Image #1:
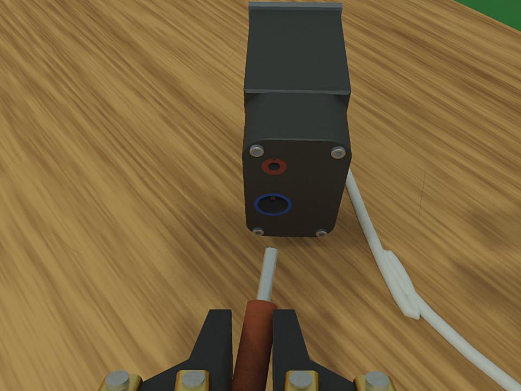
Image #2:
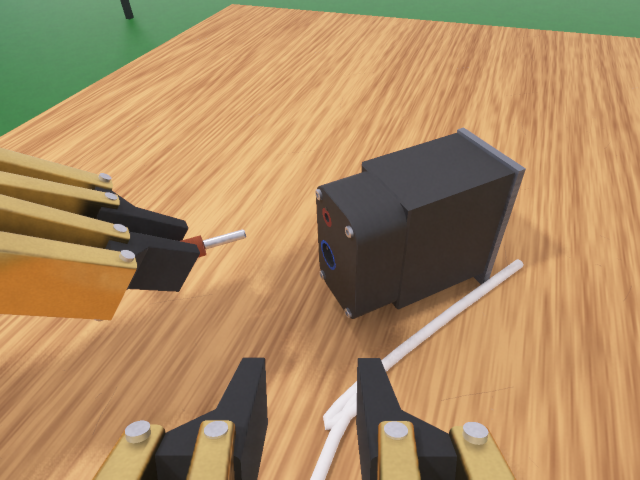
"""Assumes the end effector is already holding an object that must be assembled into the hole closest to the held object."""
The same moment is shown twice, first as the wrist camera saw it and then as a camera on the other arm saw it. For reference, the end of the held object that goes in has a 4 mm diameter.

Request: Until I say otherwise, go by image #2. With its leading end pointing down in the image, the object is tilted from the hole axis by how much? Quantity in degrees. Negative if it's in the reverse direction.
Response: +3

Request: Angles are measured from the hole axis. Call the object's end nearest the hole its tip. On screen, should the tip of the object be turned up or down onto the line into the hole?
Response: up

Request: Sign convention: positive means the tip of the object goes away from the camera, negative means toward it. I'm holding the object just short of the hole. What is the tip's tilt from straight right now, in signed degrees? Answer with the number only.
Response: -8

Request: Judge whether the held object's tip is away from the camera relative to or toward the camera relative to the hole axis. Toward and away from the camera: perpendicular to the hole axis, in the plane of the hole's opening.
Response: Toward

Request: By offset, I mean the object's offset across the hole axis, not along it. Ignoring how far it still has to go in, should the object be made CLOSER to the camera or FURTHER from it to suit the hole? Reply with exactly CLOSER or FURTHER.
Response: FURTHER

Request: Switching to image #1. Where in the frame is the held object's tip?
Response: (271, 248)

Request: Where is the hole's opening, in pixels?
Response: (274, 166)

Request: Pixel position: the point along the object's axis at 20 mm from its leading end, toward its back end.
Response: (261, 312)

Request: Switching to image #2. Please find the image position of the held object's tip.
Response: (245, 233)

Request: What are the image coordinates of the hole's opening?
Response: (326, 217)

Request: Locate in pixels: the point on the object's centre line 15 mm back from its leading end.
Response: (210, 243)

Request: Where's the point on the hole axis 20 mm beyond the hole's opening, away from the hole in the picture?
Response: (286, 231)

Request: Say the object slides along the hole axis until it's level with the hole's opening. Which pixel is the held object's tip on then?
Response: (326, 206)

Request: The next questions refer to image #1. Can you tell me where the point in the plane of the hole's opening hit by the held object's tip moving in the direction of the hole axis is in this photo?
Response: (273, 155)
